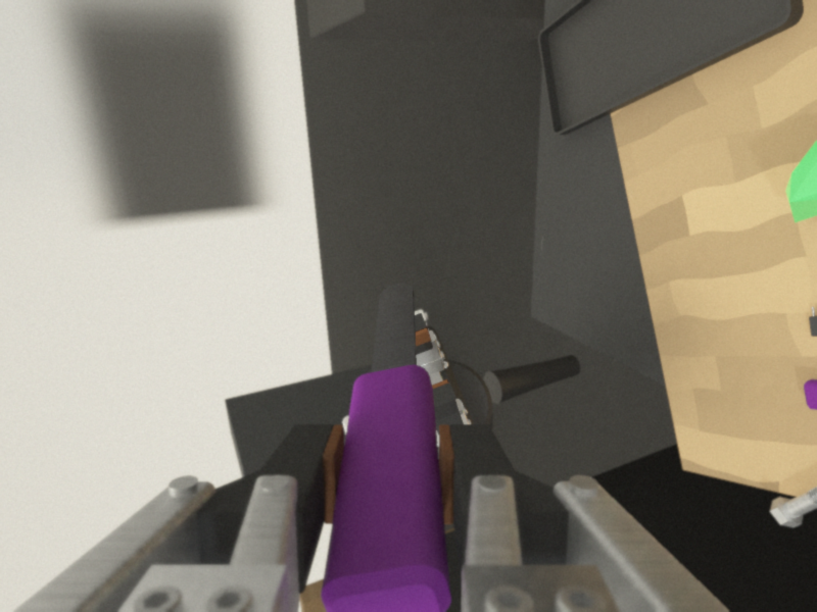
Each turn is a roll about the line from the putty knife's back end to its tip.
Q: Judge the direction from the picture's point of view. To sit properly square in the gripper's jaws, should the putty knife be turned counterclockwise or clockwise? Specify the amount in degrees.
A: 12 degrees clockwise
